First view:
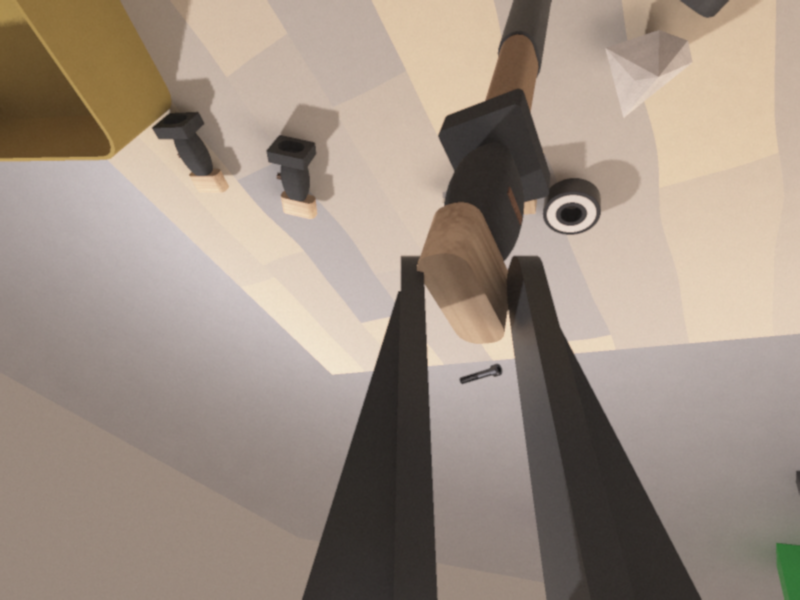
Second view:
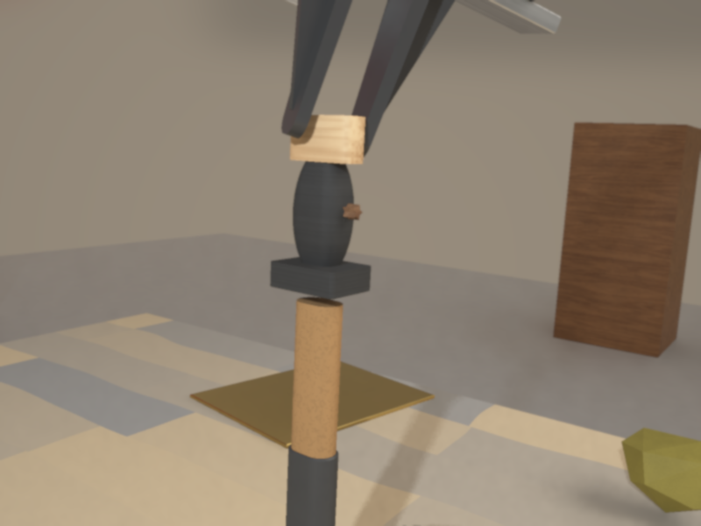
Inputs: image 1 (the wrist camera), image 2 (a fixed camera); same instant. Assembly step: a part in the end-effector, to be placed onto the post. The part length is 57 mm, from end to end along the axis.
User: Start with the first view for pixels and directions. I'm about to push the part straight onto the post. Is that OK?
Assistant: Yes. It's lined up and straight, so slide it straight on.

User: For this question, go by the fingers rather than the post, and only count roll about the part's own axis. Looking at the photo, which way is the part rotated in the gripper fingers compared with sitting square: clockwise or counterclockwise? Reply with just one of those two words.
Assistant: counterclockwise

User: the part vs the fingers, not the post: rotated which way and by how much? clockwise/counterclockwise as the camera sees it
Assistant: counterclockwise, 29°
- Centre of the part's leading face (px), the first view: (498, 147)
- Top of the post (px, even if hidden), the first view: (500, 138)
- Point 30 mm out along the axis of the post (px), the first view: (485, 204)
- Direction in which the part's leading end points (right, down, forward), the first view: [0.26, -0.74, 0.62]
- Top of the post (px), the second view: (319, 301)
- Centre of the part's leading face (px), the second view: (319, 288)
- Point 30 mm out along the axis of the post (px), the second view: (323, 213)
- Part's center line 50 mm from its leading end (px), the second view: (326, 137)
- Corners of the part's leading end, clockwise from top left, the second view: (267, 286), (309, 278), (371, 290), (331, 300)
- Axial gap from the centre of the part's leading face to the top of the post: 4.6 mm
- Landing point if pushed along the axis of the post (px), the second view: (319, 301)
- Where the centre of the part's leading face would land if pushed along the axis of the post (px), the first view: (500, 138)
